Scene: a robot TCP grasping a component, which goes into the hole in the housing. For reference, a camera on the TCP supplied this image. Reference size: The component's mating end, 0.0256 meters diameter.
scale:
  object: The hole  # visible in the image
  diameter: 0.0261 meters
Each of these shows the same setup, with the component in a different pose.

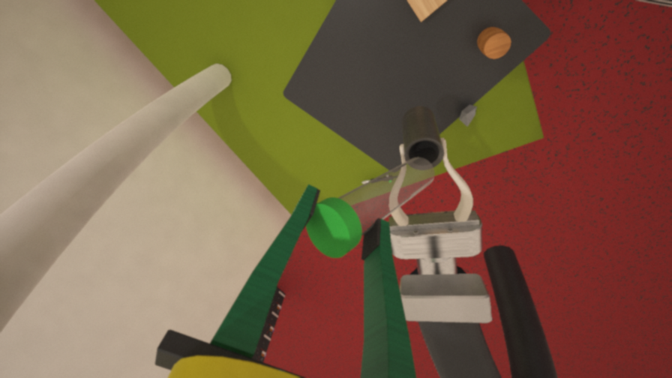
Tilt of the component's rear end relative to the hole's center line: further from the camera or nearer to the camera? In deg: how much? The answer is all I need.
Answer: nearer, 24°
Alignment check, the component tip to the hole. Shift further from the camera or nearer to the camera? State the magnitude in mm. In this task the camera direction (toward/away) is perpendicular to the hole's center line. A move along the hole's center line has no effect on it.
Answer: nearer, 1.3 mm
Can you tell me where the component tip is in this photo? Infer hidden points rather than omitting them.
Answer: (419, 172)

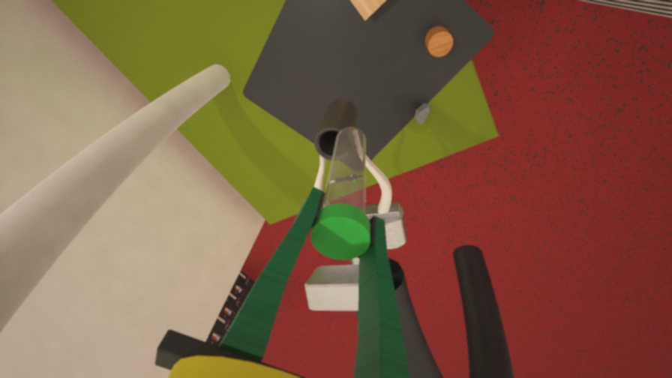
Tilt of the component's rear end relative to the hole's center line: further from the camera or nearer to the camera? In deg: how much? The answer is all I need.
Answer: nearer, 4°
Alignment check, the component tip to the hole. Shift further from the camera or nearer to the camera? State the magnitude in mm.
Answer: further, 9.9 mm
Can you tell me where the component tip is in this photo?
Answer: (351, 140)

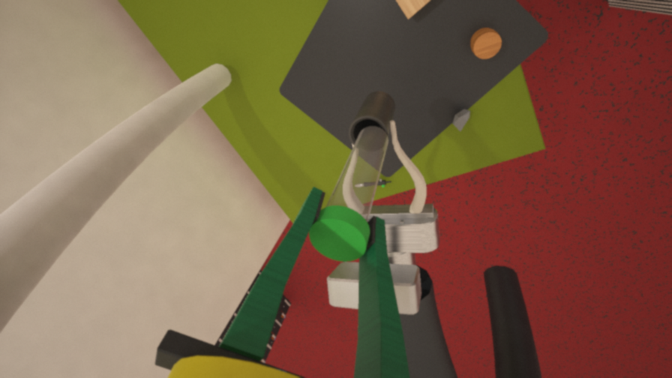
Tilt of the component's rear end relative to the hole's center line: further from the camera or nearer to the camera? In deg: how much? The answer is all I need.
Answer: 0°
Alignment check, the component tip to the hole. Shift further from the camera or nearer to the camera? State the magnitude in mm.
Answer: nearer, 2.4 mm
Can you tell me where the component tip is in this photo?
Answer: (373, 139)

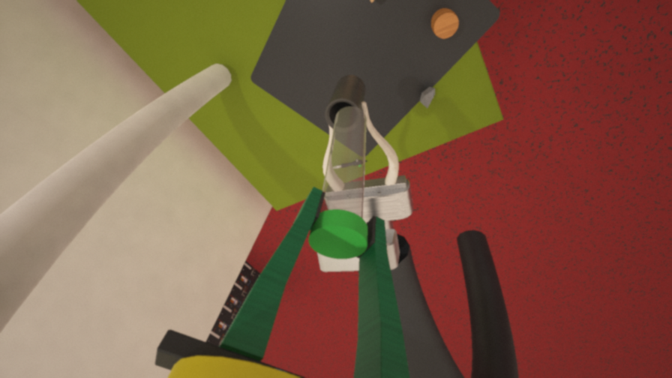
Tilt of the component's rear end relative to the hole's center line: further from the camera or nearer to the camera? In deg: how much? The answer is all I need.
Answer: further, 5°
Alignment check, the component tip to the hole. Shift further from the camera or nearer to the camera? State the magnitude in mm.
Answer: further, 13.0 mm
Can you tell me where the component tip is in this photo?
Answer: (350, 119)

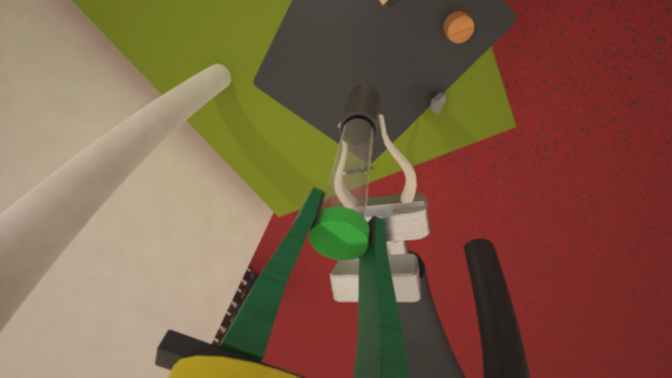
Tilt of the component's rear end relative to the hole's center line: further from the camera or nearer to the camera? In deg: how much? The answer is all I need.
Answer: 0°
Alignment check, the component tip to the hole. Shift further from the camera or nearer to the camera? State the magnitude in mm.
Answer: 0.0 mm
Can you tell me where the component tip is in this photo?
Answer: (358, 132)

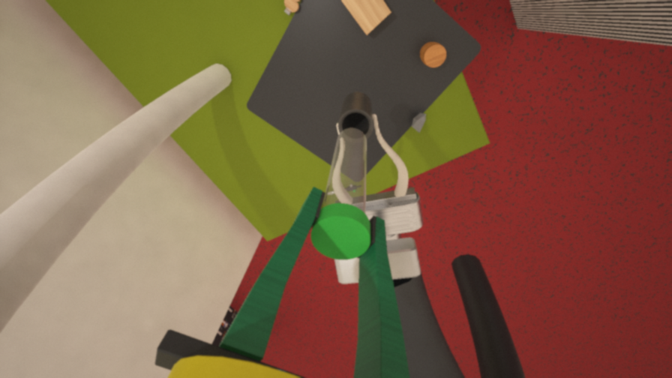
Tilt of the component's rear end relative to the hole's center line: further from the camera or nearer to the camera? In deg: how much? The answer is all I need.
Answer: further, 2°
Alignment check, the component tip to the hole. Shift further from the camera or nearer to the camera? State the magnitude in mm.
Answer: nearer, 2.9 mm
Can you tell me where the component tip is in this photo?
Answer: (351, 141)

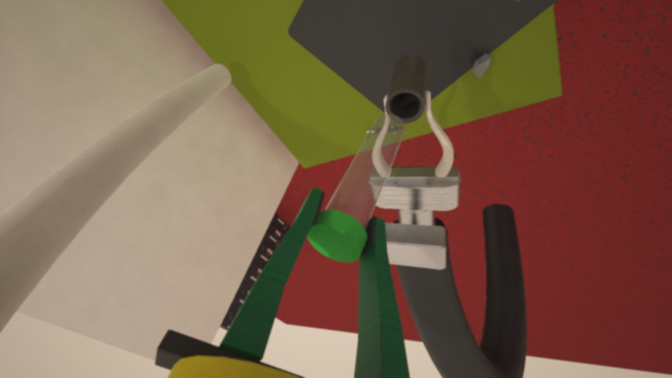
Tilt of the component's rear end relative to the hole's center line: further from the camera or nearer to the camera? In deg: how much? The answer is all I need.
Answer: nearer, 5°
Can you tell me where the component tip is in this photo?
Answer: (389, 127)

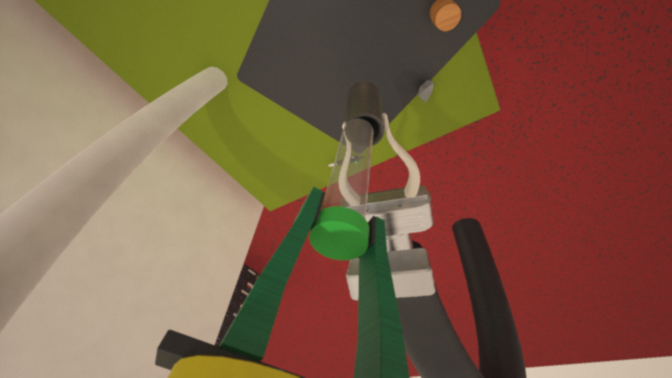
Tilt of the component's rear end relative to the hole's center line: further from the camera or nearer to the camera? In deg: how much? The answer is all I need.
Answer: nearer, 4°
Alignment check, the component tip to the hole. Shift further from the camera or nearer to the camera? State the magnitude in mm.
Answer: further, 1.4 mm
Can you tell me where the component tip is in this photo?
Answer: (358, 132)
